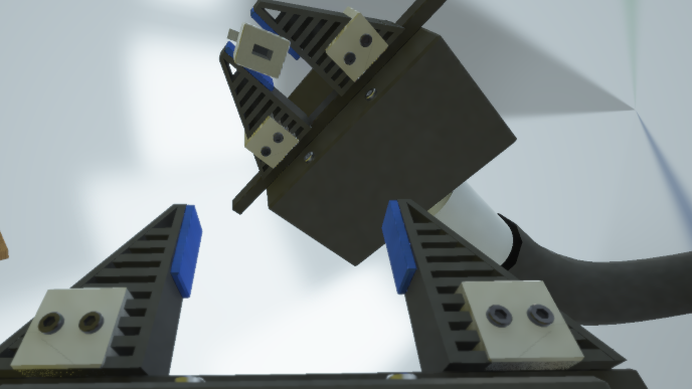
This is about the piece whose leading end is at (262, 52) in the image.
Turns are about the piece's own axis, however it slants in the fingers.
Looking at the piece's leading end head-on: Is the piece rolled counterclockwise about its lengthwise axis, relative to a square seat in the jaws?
Yes
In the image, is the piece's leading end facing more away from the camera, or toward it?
Toward
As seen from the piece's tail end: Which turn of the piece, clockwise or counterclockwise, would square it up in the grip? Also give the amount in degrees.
21° counterclockwise
